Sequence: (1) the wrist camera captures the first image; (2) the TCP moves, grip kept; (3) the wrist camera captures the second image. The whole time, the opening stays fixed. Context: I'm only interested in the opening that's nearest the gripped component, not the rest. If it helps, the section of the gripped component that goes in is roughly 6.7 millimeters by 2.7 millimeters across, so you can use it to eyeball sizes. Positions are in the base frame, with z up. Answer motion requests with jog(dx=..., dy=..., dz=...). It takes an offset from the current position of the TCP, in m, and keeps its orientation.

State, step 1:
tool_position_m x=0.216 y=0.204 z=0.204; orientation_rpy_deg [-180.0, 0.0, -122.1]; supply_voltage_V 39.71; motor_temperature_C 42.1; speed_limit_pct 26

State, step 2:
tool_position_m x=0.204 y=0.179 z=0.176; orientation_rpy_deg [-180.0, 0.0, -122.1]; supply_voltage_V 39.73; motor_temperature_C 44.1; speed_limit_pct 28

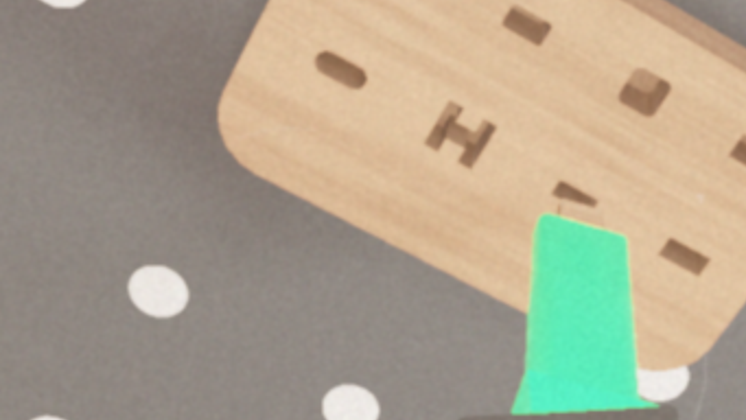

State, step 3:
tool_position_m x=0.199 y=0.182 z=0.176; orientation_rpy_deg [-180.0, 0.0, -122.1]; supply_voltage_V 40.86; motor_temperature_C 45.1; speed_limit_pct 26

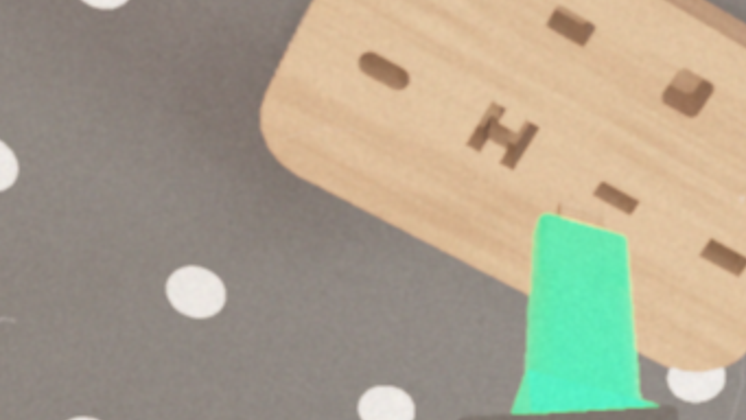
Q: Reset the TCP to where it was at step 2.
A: jog(dx=0.005, dy=-0.003, dz=0.000)

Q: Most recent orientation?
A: [-180.0, 0.0, -122.1]

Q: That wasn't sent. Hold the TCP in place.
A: jog(dx=0.000, dy=0.000, dz=0.000)
